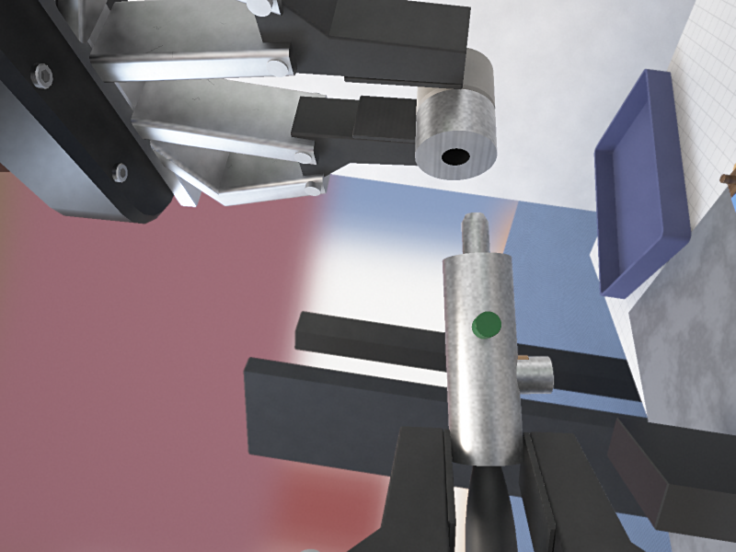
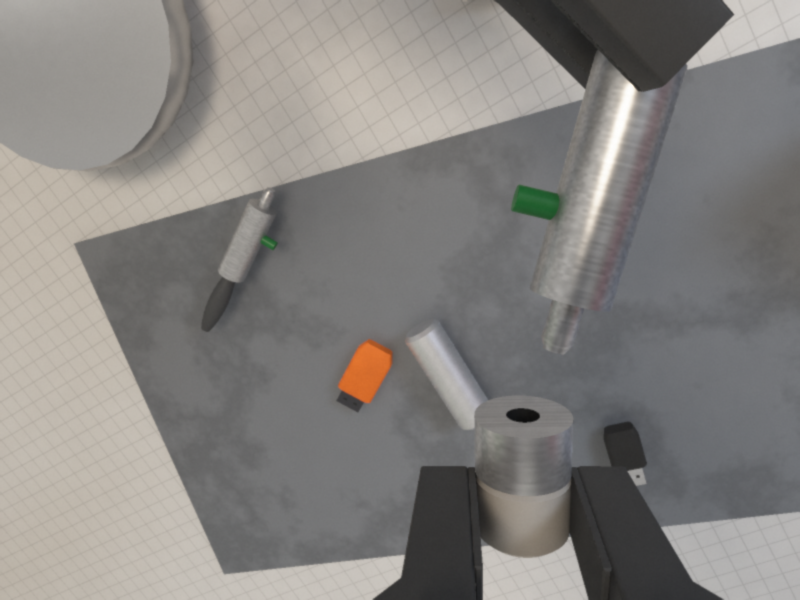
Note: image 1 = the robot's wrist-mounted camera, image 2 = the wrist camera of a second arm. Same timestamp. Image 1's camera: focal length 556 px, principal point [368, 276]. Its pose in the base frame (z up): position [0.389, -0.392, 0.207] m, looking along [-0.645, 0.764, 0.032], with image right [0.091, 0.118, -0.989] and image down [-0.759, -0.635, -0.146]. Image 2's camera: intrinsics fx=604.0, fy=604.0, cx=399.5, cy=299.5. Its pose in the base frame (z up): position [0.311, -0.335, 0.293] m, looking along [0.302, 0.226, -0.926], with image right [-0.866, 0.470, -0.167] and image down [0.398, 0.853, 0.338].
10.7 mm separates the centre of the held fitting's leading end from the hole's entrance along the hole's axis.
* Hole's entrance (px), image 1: [455, 157]
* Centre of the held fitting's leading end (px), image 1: [474, 214]
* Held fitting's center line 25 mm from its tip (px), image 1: [480, 330]
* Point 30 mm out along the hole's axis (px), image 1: [456, 284]
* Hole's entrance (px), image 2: [523, 415]
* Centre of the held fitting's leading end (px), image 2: [554, 350]
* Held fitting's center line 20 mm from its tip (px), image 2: [586, 243]
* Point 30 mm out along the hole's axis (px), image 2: [524, 250]
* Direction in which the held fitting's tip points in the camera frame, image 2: [-0.22, 0.95, 0.21]
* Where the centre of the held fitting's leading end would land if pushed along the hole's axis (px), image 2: [552, 404]
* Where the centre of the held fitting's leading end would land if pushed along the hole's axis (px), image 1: [473, 173]
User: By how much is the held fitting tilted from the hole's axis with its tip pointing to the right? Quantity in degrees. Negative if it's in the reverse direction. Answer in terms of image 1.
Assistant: -2
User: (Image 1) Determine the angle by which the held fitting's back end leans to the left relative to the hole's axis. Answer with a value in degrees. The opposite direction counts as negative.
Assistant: -2
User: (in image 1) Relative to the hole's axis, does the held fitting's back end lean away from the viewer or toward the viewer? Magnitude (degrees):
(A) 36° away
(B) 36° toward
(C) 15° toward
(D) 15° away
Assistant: D
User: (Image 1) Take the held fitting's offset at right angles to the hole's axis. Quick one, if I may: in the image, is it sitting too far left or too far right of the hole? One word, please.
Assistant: right
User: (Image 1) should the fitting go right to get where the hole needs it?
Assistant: no
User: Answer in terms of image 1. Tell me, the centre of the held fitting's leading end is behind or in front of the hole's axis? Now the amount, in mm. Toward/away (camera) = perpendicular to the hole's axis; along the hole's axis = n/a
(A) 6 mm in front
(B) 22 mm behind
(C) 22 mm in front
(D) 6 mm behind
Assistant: D
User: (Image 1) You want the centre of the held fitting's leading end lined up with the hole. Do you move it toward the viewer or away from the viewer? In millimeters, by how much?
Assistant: 6 mm toward
